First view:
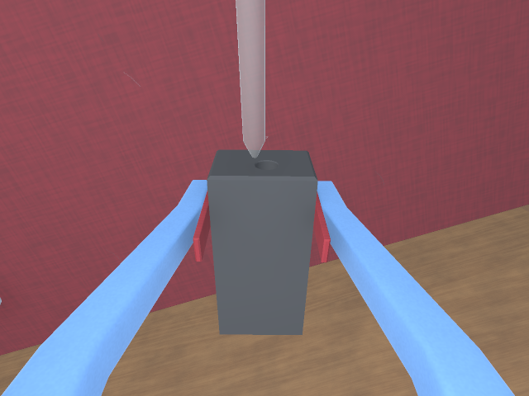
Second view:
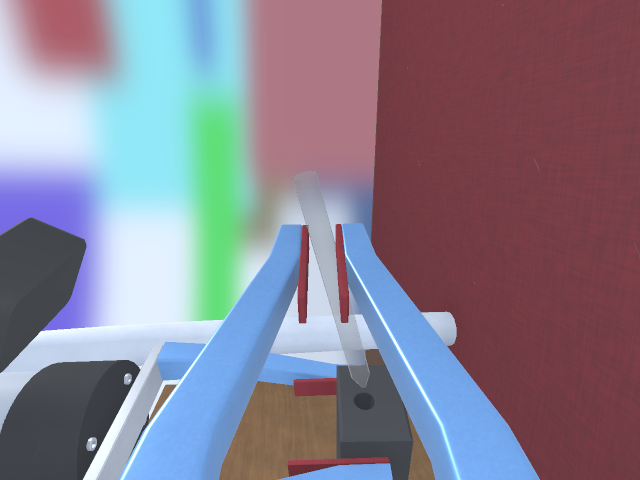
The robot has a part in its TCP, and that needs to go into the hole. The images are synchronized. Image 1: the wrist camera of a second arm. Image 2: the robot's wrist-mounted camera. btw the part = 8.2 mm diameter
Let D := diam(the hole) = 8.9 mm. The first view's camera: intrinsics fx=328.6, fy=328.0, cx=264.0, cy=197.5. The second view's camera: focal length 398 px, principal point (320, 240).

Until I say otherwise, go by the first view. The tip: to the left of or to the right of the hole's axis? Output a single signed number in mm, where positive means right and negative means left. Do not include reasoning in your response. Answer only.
-4.7

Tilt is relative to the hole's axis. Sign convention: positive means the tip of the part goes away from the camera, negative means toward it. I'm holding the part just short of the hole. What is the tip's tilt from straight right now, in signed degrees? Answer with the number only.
13

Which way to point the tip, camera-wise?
Toward the camera.
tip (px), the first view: (254, 156)
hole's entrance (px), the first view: (266, 164)
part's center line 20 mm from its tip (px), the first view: (253, 108)
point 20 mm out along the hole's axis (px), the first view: (267, 113)
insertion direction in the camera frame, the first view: [-0.01, 0.87, 0.49]
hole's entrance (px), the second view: (364, 400)
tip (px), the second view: (363, 386)
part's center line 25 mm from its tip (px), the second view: (351, 343)
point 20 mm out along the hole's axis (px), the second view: (366, 366)
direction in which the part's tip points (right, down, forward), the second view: [0.25, 0.87, 0.44]
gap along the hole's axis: 3.5 mm
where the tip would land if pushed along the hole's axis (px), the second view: (363, 391)
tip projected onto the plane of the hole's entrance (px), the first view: (254, 164)

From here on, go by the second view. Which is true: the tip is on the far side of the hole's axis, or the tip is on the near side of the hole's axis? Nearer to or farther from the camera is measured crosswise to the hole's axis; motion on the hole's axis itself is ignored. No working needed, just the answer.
far side

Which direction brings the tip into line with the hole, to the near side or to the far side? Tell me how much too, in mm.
near side, 4.7 mm
